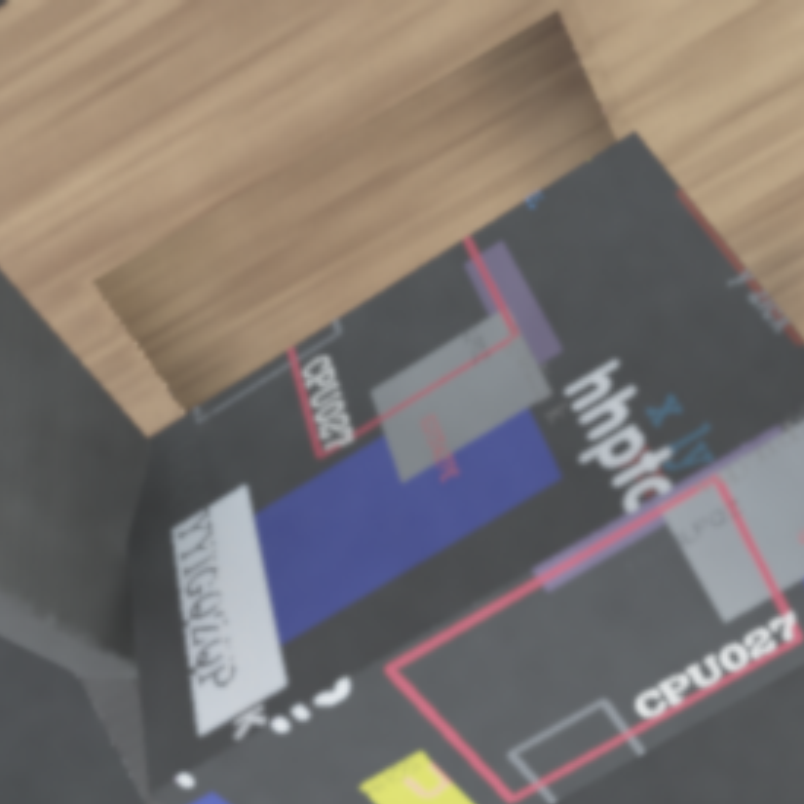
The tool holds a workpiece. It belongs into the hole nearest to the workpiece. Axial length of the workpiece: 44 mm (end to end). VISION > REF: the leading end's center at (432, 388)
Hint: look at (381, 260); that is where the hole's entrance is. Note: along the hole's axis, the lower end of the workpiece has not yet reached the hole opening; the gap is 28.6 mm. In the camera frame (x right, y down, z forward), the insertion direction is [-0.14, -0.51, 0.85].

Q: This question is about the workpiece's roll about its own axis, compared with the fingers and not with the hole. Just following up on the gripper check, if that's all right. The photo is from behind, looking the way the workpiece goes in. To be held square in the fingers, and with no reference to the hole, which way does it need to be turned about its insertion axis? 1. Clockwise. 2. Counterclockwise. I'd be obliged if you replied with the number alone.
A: 1

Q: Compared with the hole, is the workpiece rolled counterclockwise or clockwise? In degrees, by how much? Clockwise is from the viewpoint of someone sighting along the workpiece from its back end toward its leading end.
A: 2.5° counterclockwise

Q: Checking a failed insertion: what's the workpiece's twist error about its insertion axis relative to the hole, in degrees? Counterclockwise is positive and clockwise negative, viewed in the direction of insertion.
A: 2.5°

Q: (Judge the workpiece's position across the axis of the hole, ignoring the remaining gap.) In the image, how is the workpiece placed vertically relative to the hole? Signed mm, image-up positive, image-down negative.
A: -7 mm

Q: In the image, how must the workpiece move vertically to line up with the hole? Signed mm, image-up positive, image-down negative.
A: +7 mm

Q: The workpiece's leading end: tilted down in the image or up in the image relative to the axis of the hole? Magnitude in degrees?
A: 14.3° up

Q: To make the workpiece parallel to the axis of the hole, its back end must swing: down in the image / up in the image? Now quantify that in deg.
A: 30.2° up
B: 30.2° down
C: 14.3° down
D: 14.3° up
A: D

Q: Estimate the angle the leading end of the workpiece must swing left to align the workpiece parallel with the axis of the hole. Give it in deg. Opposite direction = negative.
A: -8.7

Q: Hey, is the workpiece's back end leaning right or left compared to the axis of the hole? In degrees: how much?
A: 8.7° right

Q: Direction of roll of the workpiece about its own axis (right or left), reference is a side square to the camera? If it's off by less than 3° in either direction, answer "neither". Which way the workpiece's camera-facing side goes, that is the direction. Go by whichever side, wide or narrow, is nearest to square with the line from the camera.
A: left

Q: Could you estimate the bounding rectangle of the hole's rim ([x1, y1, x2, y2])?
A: [89, 9, 661, 477]

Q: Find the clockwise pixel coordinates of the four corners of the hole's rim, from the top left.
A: (89, 283), (559, 9), (661, 237), (226, 477)

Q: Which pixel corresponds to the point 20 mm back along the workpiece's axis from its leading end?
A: (479, 505)

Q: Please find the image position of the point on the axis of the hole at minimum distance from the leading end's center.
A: (385, 324)
